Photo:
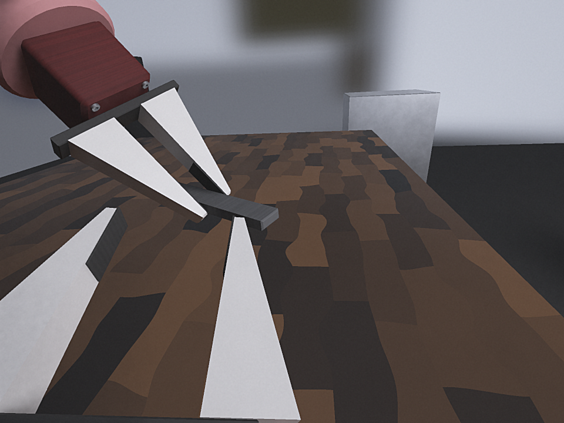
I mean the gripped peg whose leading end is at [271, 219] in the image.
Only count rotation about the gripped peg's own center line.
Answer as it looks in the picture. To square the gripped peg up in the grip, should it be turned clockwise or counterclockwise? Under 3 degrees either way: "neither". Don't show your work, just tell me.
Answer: counterclockwise
